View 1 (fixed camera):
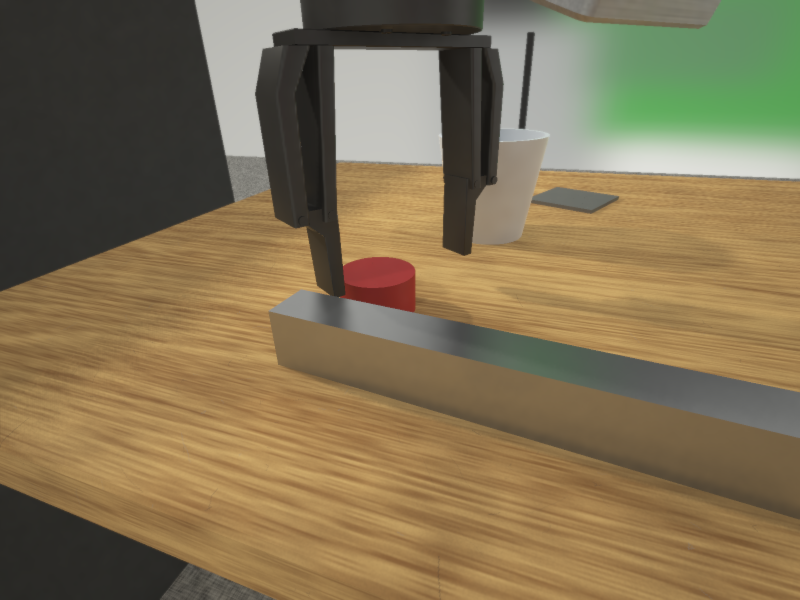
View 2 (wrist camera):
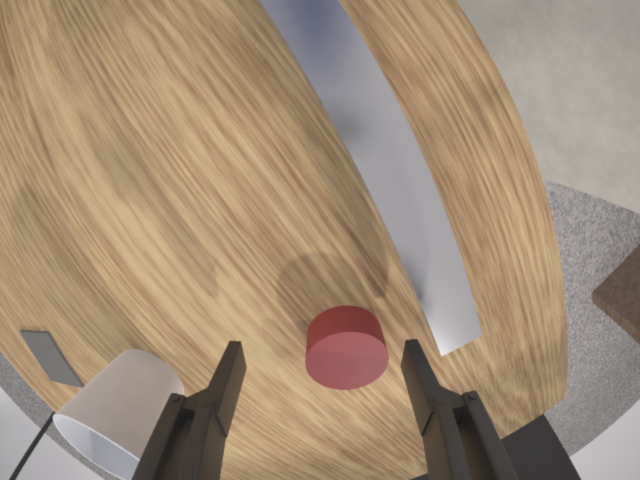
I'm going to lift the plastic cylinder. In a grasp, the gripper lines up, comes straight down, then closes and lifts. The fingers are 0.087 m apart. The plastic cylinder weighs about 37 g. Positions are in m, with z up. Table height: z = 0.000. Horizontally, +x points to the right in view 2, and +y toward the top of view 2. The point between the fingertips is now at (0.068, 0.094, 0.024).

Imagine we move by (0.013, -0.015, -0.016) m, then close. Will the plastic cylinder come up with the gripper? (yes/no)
yes

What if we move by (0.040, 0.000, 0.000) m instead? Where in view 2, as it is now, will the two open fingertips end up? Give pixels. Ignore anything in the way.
(317, 358) and (467, 347)
